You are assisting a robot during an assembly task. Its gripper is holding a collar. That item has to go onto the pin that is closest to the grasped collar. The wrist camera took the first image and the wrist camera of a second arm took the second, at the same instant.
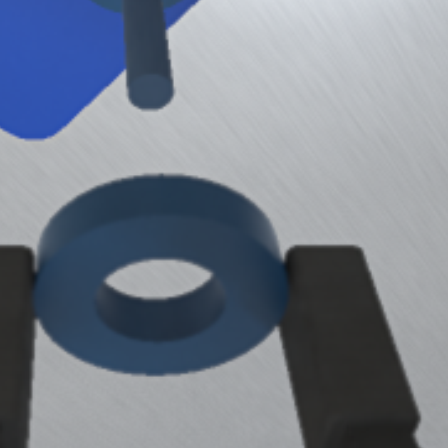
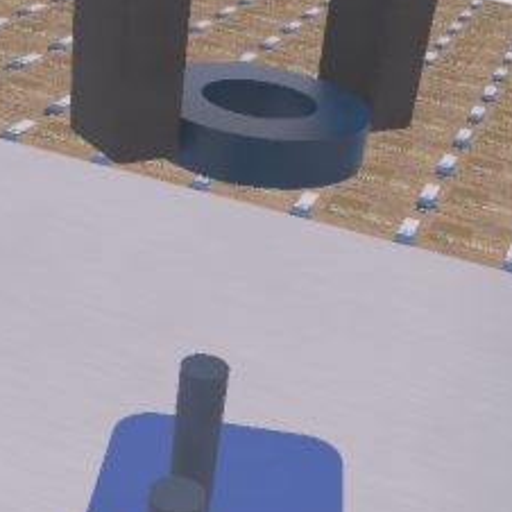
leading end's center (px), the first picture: [156, 259]
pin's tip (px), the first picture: [150, 92]
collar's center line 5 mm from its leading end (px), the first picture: [159, 287]
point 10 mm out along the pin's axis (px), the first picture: [153, 127]
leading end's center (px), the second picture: [253, 145]
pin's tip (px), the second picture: [205, 366]
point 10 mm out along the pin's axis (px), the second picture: [210, 318]
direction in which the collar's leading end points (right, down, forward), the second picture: [-0.14, 0.81, 0.56]
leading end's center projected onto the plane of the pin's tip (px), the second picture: [223, 373]
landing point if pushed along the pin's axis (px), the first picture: [142, 78]

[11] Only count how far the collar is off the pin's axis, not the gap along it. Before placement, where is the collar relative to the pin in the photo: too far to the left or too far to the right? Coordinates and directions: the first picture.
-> It's too far to the left.

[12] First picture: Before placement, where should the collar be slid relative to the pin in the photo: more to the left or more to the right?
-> It should be slid more to the right.

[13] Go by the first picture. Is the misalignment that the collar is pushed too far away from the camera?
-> No

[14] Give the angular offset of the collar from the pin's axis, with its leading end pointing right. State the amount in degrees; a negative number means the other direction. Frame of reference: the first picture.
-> 0

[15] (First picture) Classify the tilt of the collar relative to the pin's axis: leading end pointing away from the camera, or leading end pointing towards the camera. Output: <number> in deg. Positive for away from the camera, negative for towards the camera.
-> 0

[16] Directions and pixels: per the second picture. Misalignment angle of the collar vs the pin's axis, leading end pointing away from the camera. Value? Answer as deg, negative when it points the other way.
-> 0
